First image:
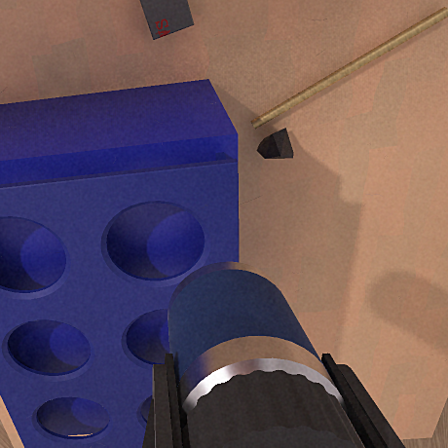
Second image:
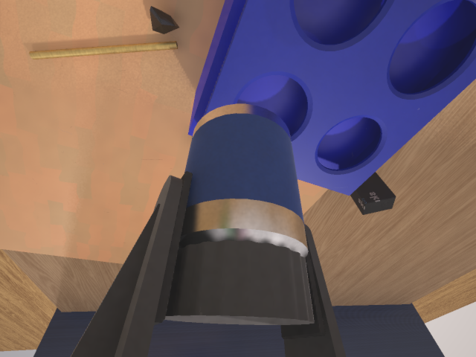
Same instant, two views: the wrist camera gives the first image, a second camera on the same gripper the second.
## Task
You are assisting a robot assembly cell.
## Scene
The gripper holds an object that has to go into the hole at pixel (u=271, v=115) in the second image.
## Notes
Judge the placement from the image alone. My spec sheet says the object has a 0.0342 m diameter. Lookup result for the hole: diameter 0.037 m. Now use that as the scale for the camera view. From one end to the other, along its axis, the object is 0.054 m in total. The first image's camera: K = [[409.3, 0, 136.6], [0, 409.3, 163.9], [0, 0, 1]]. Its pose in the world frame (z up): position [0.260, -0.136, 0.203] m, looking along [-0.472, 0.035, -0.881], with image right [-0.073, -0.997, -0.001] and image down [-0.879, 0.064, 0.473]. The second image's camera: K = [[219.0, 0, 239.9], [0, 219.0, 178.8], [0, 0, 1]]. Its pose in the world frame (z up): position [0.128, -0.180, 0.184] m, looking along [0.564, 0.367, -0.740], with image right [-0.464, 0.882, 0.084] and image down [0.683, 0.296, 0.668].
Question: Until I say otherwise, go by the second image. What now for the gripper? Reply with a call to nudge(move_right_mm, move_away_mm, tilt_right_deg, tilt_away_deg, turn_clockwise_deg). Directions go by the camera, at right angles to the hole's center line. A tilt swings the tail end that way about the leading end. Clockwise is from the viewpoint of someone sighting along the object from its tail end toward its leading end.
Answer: nudge(15.1, 12.3, 10, -10, 0)
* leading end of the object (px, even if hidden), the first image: (224, 310)
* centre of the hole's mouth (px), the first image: (155, 246)
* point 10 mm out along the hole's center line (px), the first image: (156, 265)
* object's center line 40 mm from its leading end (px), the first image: (261, 429)
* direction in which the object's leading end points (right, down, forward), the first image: [0.02, -0.25, 0.97]
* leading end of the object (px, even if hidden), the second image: (241, 141)
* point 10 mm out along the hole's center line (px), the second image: (276, 125)
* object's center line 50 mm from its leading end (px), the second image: (236, 298)
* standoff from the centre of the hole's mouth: 3.4 cm
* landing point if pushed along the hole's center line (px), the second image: (235, 102)
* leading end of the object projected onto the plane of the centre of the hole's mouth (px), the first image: (207, 238)
